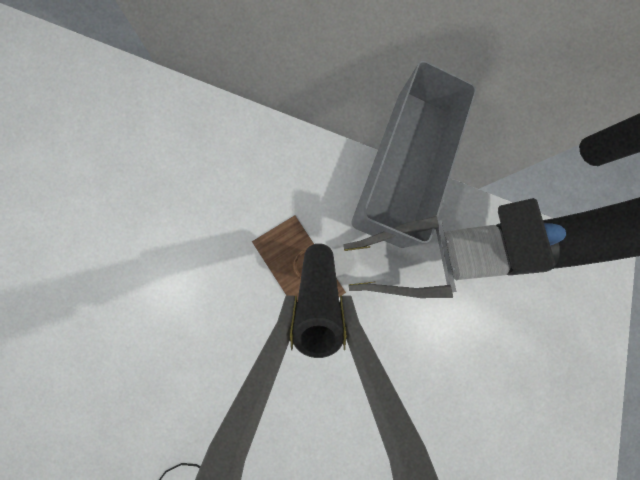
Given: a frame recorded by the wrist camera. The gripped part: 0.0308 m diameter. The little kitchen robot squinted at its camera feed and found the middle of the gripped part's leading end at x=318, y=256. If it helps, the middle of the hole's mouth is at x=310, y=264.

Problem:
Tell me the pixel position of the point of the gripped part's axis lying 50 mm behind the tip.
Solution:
x=318, y=282
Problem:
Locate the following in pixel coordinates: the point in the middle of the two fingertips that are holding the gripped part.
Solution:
x=318, y=302
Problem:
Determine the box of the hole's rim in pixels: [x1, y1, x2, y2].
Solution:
[296, 251, 324, 278]
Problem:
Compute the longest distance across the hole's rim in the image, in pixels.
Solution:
28 px
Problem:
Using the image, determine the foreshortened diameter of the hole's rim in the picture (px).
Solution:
27 px
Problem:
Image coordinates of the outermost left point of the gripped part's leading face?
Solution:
x=304, y=256
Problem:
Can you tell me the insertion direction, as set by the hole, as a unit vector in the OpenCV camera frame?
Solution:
[-0.13, 0.14, 0.98]
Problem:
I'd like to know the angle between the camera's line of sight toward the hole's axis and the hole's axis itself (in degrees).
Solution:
5.7°
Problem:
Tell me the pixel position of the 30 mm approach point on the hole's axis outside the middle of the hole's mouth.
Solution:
x=313, y=263
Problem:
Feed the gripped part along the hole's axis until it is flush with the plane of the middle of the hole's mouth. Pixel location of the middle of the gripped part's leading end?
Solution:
x=315, y=258
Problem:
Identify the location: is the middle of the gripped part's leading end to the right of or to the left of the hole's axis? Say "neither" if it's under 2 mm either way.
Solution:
Right
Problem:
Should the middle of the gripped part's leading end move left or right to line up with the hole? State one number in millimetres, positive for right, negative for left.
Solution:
-5.3
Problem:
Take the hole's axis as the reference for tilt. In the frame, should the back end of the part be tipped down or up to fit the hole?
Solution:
up
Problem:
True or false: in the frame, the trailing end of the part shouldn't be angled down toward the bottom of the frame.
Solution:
True
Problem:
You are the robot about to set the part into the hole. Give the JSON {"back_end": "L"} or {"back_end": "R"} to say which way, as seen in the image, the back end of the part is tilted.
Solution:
{"back_end": "L"}
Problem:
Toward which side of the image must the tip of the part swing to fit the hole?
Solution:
Left
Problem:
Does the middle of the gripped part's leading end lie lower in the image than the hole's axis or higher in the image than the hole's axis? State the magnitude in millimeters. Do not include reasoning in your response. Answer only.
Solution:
Higher, 7.1 mm
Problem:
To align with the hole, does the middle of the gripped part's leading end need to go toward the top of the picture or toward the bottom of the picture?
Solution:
Down
